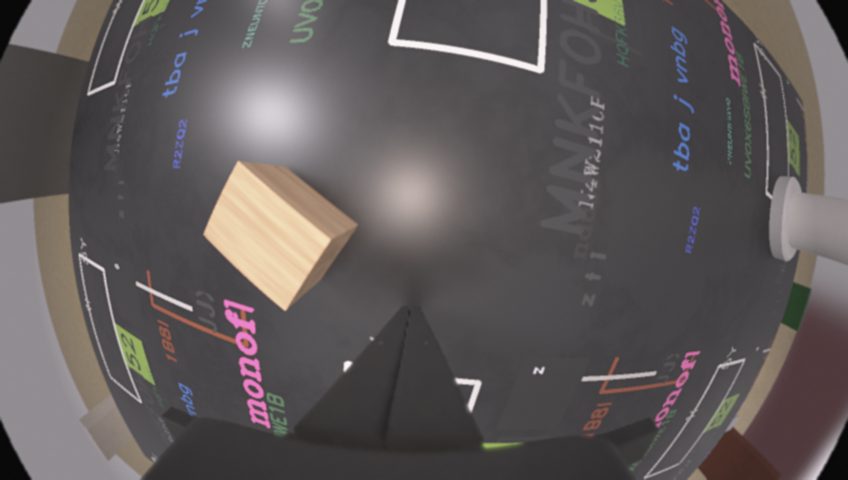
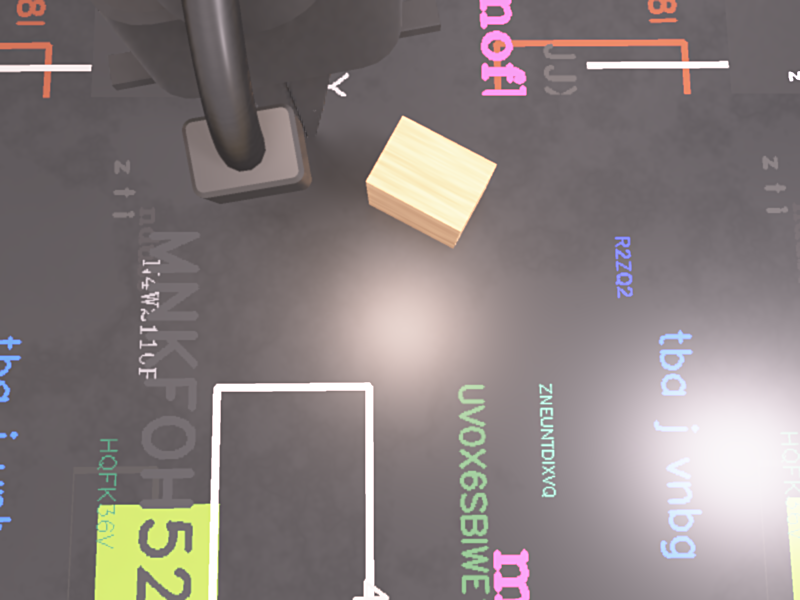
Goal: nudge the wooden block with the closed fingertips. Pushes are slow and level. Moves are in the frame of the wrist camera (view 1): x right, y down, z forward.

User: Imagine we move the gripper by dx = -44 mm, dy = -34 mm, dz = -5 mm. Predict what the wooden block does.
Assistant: It slides along with almost no turn.
